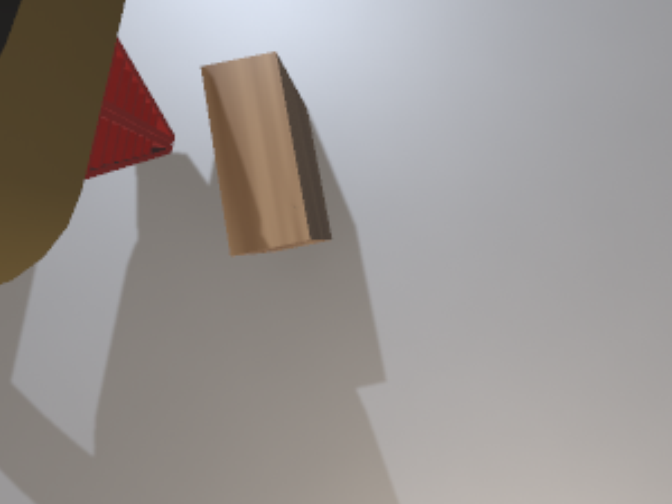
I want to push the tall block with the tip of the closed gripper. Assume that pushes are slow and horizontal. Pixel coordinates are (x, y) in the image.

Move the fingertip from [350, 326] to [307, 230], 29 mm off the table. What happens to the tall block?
It slides along with almost no turn.
